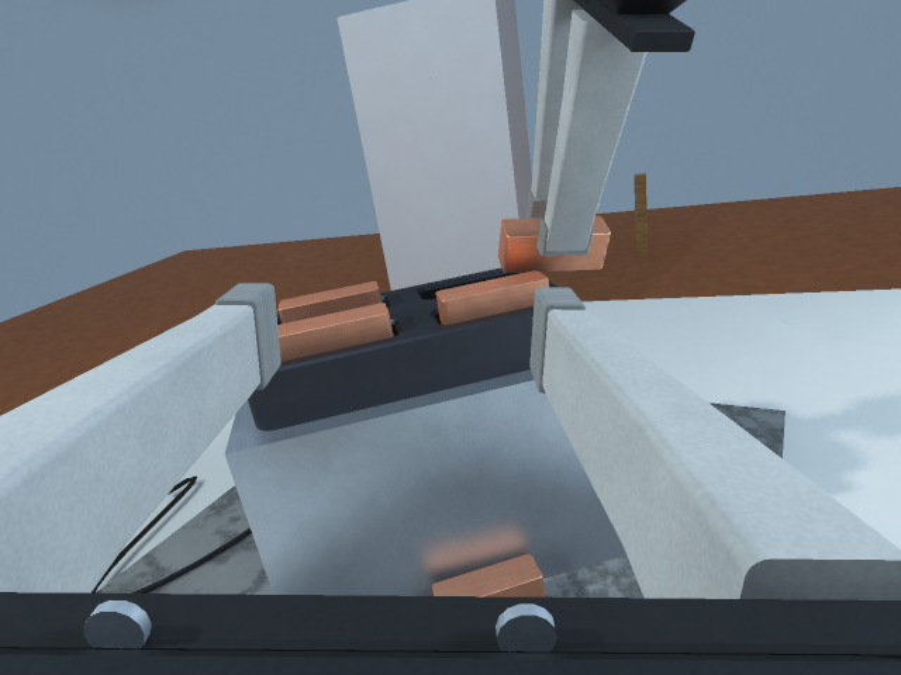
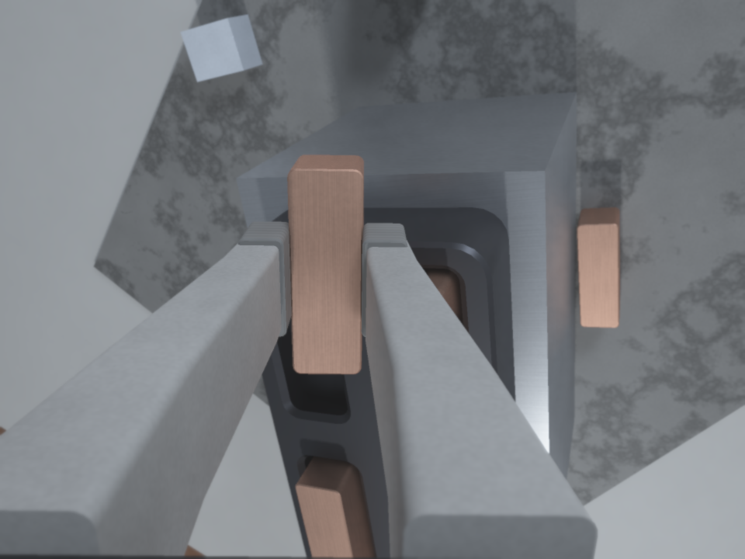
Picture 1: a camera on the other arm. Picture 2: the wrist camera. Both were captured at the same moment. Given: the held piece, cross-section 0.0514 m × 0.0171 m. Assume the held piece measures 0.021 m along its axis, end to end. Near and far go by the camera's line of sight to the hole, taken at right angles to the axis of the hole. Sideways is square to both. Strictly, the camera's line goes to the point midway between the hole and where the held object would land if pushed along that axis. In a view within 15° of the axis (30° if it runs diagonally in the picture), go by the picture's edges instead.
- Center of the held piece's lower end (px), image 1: (549, 262)
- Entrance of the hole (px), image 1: (472, 283)
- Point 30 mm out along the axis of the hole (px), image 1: (464, 228)
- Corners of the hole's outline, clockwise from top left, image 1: (418, 288), (515, 268), (527, 277), (425, 299)
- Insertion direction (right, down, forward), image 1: [0.15, 0.92, 0.37]
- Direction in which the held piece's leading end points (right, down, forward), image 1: [-0.03, 0.75, 0.66]
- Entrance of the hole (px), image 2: (303, 346)
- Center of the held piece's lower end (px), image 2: (331, 251)
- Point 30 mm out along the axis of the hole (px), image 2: (255, 403)
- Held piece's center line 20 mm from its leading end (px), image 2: (326, 276)
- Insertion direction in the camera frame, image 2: [0.35, -0.44, 0.83]
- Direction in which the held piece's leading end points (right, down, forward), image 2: [0.00, -0.34, 0.94]
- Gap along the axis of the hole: 0.009 m
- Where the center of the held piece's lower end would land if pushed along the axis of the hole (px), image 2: (344, 238)
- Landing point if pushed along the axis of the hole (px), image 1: (551, 278)

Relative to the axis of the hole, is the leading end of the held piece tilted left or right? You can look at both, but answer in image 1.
Left

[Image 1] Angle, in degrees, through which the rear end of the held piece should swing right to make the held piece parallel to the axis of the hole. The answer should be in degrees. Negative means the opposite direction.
-11

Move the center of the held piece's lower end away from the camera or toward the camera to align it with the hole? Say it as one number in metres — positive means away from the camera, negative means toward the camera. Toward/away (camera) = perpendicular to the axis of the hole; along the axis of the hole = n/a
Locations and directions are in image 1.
+0.009

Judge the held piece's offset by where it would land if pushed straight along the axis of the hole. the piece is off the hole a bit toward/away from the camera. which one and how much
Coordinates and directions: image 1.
toward, 9 mm

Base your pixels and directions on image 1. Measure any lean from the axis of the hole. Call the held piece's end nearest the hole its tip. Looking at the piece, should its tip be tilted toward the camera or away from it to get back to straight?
toward

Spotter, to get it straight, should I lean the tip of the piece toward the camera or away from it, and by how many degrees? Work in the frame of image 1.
Toward the camera, 19°

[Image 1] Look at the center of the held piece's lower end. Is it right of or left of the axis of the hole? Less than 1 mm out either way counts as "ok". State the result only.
Right

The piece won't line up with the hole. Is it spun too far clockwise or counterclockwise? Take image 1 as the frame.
It's spun 7° too far clockwise.

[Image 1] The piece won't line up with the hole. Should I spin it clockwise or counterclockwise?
Spin it 7° counterclockwise.

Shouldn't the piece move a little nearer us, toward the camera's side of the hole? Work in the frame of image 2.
No

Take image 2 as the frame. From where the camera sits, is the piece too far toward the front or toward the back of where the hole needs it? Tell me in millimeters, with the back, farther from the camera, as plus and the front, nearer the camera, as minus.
-40 mm

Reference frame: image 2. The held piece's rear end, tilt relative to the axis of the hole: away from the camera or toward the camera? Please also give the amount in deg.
Toward, 19 degrees

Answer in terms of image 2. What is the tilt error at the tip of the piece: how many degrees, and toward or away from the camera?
19° away from the camera
